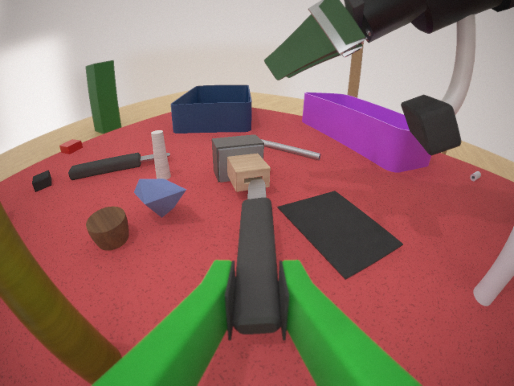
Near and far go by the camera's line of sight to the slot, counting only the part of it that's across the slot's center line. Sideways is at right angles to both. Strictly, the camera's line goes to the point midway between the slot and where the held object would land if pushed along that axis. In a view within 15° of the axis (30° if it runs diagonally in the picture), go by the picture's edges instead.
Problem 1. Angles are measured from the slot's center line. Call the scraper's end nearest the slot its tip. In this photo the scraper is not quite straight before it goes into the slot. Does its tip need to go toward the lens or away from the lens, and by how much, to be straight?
Toward the lens, 10°

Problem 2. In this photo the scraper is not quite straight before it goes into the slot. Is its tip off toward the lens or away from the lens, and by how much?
Away from the lens, 10°

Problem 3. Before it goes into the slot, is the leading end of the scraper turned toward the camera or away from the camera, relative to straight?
away

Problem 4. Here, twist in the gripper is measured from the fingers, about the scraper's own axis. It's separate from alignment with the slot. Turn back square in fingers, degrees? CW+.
+8°

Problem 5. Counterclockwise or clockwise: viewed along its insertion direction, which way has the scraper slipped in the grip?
It has slipped counterclockwise in the grip.

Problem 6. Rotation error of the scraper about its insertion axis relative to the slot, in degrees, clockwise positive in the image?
-10

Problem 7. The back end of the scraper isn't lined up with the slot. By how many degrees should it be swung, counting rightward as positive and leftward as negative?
+16°

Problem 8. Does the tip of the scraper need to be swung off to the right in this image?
No.

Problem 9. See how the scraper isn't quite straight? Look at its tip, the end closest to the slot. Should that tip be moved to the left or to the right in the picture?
Left

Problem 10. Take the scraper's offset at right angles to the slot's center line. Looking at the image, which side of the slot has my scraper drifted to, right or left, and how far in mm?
Right, 2 mm
